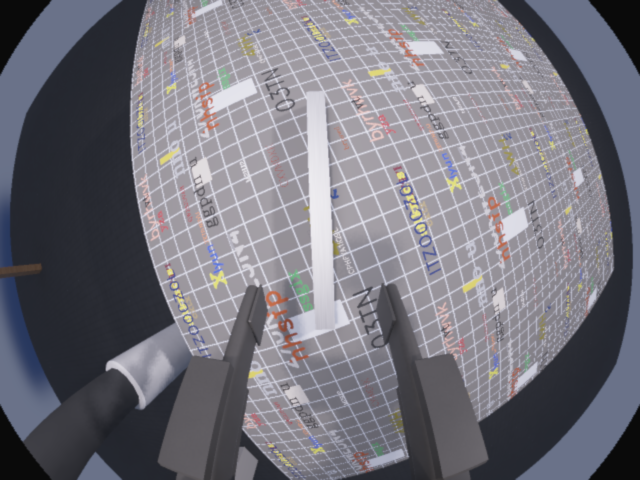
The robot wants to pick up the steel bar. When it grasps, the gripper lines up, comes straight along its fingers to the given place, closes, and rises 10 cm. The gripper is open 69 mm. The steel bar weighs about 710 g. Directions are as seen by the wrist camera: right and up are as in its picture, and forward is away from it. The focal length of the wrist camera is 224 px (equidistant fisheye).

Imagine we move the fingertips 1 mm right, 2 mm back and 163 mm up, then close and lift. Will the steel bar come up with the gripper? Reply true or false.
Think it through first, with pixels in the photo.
Open fingertips: (275, 67) and (369, 66)
Their height above the table: 78 mm
Way in: clear.
Between the pads: nothing. They close 97 mm to the side of it.
Answer: false

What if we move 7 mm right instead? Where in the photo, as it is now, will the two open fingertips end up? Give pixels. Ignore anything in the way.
(277, 298) and (389, 296)

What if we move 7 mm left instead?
(254, 297) and (367, 297)

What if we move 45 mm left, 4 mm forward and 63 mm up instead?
(203, 199) and (304, 193)

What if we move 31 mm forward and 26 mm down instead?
(276, 319) and (366, 319)

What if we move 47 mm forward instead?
(279, 283) and (363, 282)

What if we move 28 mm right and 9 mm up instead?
(311, 283) and (420, 280)

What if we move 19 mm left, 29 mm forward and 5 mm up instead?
(250, 279) and (343, 280)
